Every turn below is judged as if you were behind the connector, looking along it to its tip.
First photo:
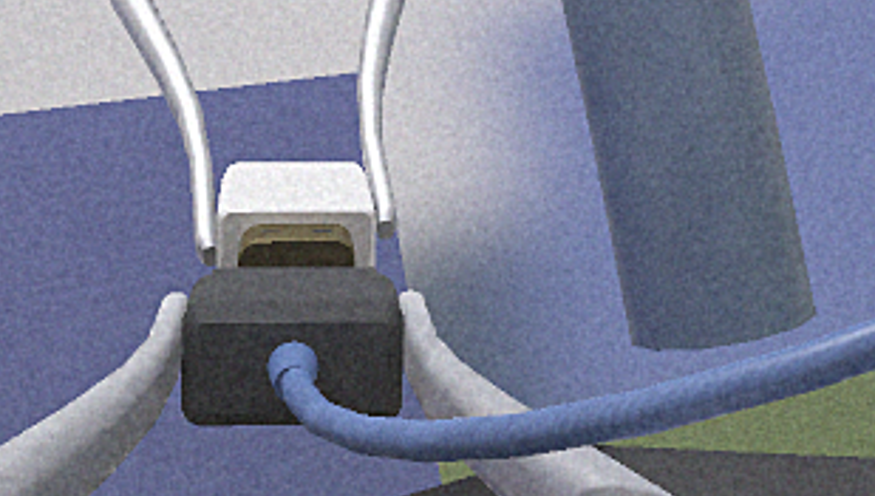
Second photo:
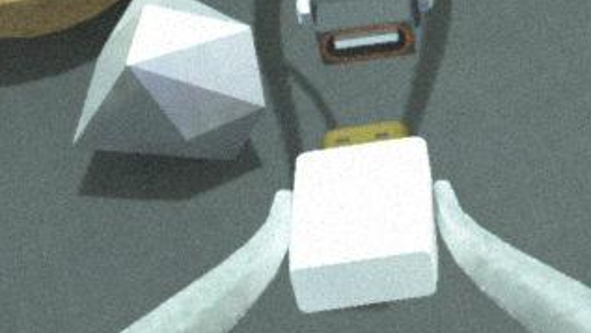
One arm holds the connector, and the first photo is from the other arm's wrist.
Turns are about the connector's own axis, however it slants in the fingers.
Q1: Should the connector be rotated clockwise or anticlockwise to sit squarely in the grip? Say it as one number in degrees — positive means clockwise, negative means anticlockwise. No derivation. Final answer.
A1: 7.6

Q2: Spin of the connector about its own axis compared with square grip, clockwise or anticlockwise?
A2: anticlockwise
